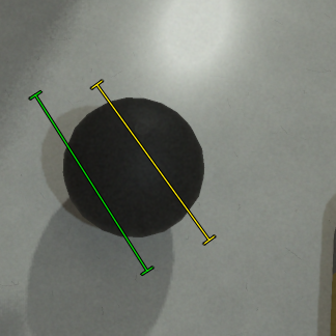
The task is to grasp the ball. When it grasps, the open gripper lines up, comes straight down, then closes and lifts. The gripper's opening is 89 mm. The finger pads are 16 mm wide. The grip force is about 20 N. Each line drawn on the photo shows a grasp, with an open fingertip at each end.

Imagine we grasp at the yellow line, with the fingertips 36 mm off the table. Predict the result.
It's held firmly, and lifts cleanly.
